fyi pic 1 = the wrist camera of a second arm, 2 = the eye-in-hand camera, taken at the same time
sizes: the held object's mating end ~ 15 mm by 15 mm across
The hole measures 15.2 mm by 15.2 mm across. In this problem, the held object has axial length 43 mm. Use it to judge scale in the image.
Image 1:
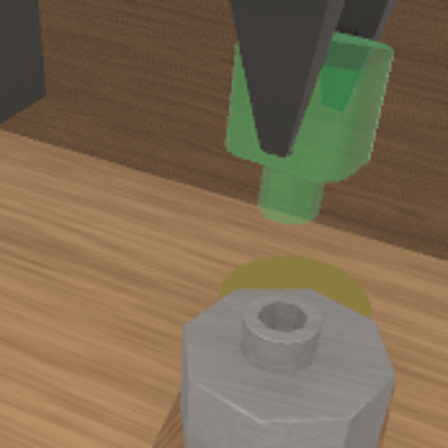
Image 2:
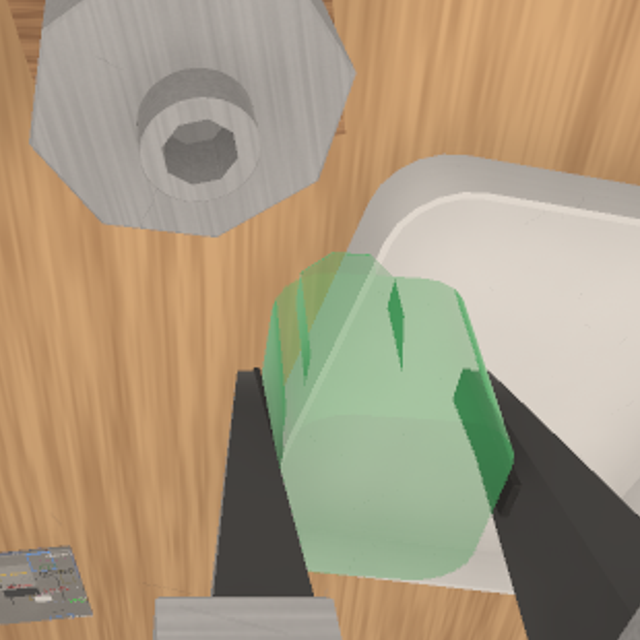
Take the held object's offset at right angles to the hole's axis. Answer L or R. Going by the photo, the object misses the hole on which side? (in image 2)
R
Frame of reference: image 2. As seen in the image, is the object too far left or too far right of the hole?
Too far right
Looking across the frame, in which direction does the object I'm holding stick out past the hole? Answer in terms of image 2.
To the right.
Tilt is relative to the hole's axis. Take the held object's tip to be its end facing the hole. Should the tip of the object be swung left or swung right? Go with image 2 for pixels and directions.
It should be swung left.
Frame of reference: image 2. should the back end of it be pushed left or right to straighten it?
right
